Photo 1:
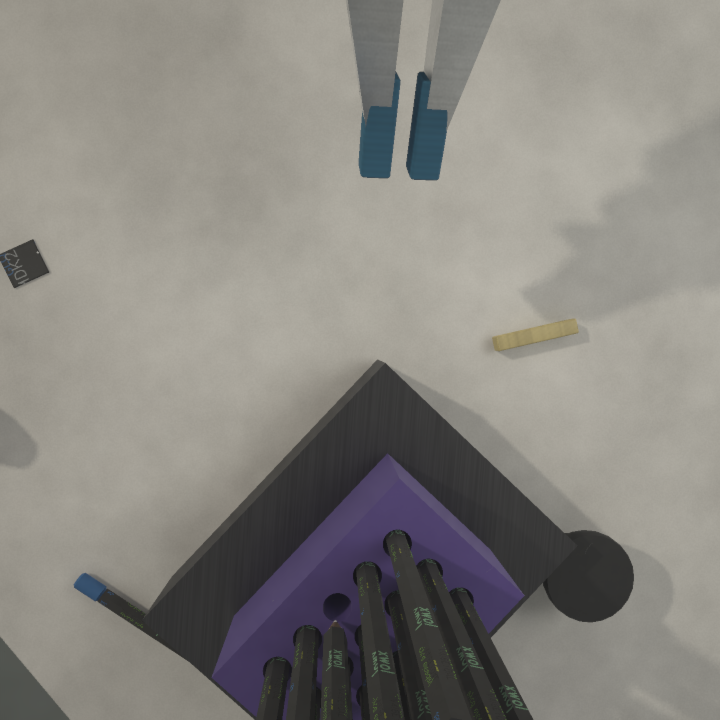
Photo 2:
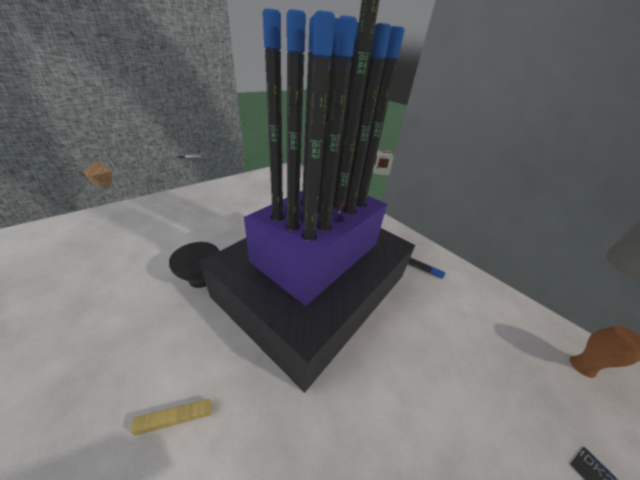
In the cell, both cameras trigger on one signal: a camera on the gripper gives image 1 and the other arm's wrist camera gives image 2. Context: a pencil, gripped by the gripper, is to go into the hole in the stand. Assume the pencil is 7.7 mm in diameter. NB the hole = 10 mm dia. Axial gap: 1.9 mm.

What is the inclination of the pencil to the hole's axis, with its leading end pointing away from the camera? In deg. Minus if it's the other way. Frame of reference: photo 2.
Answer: 0.0

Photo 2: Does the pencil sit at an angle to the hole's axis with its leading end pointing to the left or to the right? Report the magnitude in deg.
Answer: 0.0 degrees

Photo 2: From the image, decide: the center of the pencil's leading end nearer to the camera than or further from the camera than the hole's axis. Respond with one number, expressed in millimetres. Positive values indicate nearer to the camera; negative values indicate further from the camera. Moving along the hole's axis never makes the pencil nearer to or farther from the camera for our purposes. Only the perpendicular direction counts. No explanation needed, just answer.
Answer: -3.9

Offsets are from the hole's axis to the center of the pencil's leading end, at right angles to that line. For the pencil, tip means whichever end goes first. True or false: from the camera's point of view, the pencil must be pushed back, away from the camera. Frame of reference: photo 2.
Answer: False
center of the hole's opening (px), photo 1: (337, 607)
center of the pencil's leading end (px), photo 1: (335, 621)
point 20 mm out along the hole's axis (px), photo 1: (337, 639)
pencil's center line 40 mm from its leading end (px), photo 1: (335, 697)
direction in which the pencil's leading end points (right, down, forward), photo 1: [-0.05, -0.04, 1.00]
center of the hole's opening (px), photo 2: (337, 218)
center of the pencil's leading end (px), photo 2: (338, 213)
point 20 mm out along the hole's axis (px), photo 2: (341, 193)
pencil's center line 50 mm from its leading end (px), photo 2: (349, 142)
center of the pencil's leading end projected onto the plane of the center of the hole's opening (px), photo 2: (338, 215)
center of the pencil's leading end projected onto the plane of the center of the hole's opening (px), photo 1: (335, 618)
